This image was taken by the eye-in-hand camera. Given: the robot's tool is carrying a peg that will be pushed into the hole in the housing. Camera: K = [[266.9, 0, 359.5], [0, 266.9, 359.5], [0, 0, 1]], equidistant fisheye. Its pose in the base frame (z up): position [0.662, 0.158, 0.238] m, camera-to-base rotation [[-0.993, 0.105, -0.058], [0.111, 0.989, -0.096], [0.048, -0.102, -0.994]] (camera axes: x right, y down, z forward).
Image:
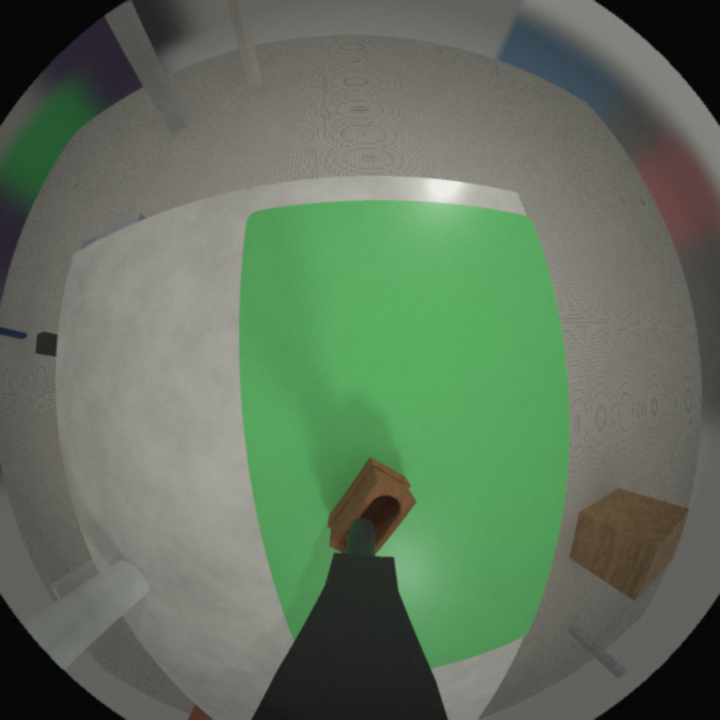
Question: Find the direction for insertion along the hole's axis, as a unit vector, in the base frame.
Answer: [0.00, 0.00, -1.00]
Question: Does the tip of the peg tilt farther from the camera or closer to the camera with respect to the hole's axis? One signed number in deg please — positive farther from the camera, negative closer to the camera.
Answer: +3
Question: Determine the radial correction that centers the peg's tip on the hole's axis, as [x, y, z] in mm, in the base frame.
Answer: [-8.8, -10.3, 0.0]
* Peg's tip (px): (360, 546)
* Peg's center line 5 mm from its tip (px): (359, 550)
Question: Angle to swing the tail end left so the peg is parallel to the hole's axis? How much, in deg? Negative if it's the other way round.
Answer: -5
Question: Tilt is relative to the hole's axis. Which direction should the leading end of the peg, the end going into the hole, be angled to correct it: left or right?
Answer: left
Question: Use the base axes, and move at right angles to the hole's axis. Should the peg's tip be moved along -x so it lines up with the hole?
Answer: Yes
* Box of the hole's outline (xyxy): [344, 496, 400, 552]
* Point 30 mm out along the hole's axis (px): (377, 553)
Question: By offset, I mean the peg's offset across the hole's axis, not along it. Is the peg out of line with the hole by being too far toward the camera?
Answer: No
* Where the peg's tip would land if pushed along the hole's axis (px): (359, 541)
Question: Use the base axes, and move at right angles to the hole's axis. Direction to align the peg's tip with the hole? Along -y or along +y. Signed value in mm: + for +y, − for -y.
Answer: -10.3
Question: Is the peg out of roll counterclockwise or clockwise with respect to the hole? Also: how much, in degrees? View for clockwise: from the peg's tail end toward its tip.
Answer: Counterclockwise, 28 degrees
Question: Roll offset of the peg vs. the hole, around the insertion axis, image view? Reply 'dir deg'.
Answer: ccw 28
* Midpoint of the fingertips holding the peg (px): (359, 598)
